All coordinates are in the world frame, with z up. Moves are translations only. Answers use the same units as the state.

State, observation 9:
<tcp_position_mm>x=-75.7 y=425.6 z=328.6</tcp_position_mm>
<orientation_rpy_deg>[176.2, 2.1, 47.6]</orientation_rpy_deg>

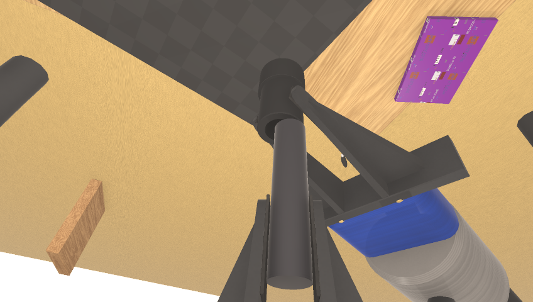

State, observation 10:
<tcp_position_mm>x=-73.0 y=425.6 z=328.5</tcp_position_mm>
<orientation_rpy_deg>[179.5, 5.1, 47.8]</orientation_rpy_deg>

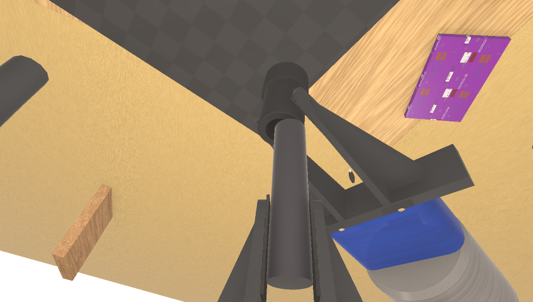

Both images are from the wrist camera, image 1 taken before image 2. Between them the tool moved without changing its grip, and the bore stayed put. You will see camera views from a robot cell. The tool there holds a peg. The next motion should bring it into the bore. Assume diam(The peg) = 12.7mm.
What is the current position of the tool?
x=-73.0 y=425.6 z=328.5
